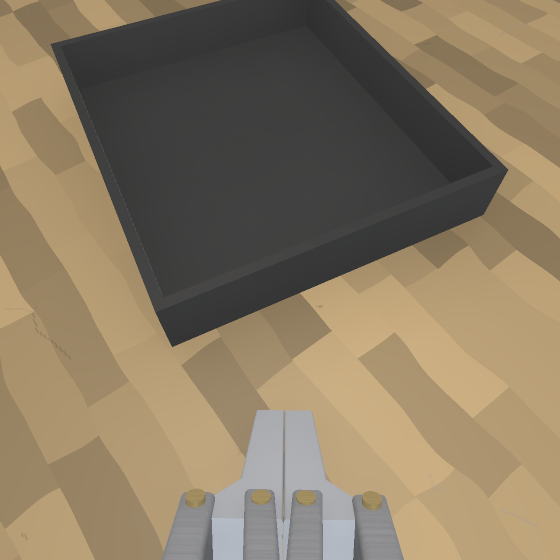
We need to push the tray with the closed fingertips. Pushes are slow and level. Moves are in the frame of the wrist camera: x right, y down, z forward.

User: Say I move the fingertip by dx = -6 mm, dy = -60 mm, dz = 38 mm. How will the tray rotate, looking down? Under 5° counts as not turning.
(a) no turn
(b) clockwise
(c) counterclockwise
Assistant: a
